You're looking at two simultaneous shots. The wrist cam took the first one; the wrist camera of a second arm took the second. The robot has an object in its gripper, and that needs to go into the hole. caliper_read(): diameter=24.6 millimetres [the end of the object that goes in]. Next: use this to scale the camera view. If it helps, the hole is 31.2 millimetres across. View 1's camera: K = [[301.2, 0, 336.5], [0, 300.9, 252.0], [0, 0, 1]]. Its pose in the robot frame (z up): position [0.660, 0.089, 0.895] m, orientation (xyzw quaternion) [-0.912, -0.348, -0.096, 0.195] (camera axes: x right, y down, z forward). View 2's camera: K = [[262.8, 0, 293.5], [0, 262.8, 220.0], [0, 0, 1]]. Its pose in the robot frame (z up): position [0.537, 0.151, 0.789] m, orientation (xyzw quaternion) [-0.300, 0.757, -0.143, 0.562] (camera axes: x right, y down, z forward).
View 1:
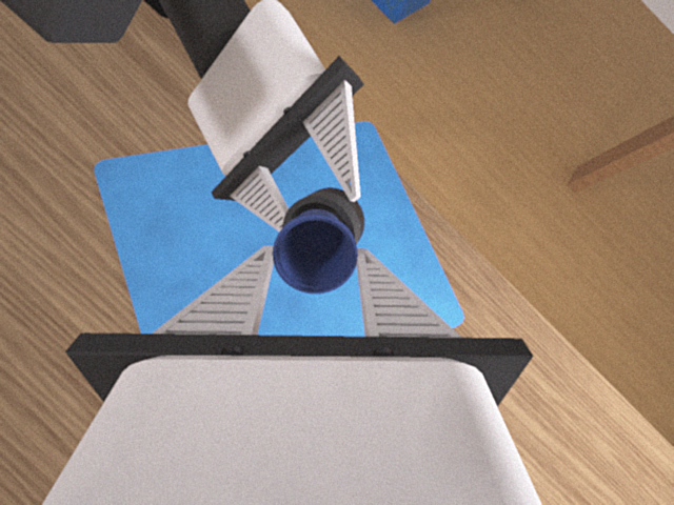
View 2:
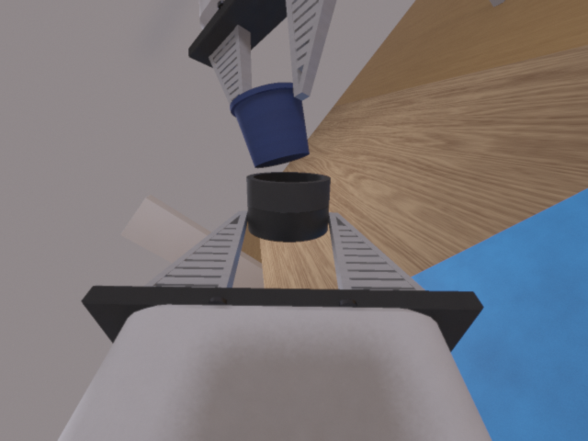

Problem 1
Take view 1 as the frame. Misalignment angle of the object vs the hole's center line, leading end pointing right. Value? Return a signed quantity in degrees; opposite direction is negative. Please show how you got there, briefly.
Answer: Leading end at (316, 235)
20 mm back along its center line: (315, 250)
If it were straight, that would be at (300, 251)
The difference has a component of 15.0 px right
At about 2.36 px/mm, that's 15.0 / 2.36 = 6.4 mm
Its rear end leans asin(6.4 / 20) = 19° that way, so its leading end points left
Final answer: -19
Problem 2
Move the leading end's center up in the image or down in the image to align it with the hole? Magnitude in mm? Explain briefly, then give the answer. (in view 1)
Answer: Leading end at (316, 235), hole at (317, 234)
Gap along the axis ≈ 6.8 mm
Pushed straight in, it lands at (321, 231)
Its miss has a component of 3.7 px up in the image
Scale that way ≈ 1.97 px/mm
Offset = 3.7 / 1.97 = 1.9 mm
Final answer: 1.9 mm down
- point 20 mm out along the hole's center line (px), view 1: (301, 248)
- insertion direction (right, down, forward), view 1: [0.28, -0.36, 0.89]
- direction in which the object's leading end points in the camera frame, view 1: [-0.04, -0.36, 0.93]
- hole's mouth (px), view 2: (288, 176)
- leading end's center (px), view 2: (282, 161)
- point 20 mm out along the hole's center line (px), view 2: (289, 129)
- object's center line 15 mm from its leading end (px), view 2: (273, 126)
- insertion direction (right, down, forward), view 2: [-0.02, 0.96, 0.30]
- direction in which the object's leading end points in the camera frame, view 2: [0.24, 0.96, 0.11]
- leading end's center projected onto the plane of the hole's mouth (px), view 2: (282, 176)
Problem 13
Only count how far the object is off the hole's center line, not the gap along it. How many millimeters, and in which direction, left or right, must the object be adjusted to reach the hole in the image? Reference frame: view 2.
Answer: 2.9 mm, right
